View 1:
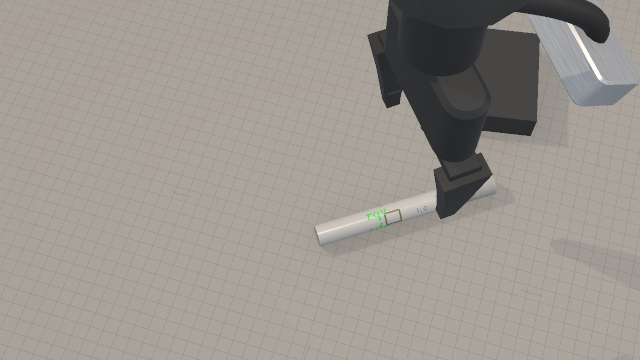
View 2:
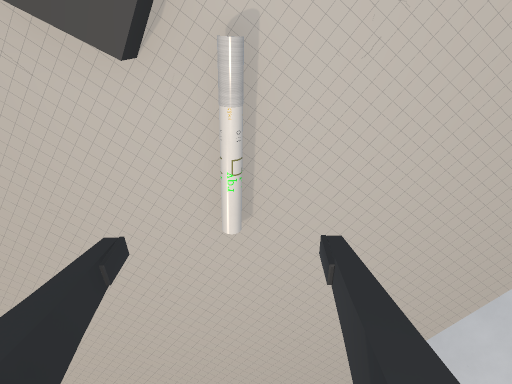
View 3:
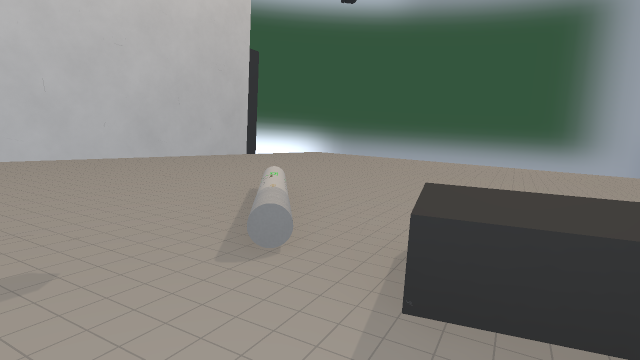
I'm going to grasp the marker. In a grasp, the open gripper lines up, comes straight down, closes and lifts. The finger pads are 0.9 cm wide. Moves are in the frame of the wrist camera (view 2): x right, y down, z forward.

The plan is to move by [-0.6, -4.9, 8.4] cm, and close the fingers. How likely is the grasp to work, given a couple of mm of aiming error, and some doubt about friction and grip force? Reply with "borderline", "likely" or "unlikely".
unlikely

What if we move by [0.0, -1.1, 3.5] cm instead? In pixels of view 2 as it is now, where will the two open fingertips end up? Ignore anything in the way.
[156, 213] and [305, 211]

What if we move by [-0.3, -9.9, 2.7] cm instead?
[144, 37] and [301, 33]

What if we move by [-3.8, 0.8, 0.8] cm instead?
[47, 261] and [226, 260]

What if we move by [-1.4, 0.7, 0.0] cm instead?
[94, 261] and [285, 260]
